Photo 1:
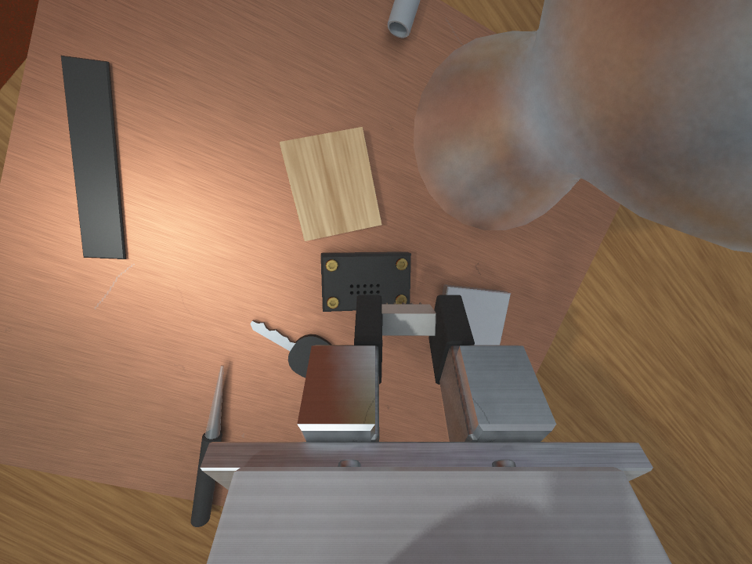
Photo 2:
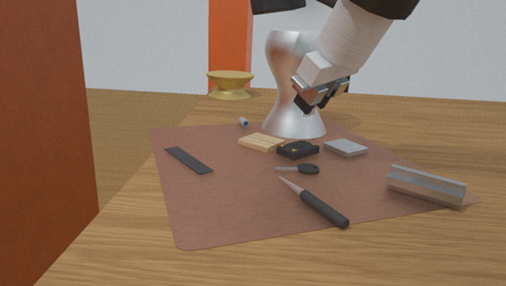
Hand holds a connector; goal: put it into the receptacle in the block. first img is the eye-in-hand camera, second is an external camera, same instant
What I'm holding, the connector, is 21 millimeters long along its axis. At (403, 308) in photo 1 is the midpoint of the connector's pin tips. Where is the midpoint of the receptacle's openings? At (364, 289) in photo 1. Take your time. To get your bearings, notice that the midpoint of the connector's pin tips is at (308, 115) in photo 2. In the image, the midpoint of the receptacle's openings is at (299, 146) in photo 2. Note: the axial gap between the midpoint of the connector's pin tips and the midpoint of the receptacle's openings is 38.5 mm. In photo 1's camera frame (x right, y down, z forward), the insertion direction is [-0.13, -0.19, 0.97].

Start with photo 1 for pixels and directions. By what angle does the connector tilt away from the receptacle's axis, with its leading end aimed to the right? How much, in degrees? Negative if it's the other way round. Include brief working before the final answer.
Leading end at (403, 308)
20 mm back along its center line: (408, 323)
If it were straight, that would be at (416, 324)
The difference has a component of 7.6 px to the left
At about 2.83 px/mm, that's 7.6 / 2.83 = 2.7 mm
Its tail end leans asin(2.7 / 20) = 8° that way, so its leading end points to the right
=> 8

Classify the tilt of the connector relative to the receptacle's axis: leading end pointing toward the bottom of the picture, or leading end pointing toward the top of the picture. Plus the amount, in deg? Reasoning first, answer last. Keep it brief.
Leading end at (403, 308)
20 mm back along its center line: (408, 323)
If it were straight, that would be at (416, 324)
The difference has a component of 0.7 px toward the top of the picture
At about 2.77 px/mm, that's 0.7 / 2.77 = 0.3 mm
Its tail end leans asin(0.3 / 20) = 1° that way, so its leading end points toward the bottom of the picture
=> 1° down
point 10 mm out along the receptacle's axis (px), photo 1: (366, 293)
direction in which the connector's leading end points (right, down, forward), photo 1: [0.00, -0.18, 0.98]
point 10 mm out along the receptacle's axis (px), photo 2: (300, 139)
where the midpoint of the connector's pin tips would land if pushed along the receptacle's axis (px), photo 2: (305, 144)
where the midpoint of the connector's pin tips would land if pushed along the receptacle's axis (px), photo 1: (387, 288)
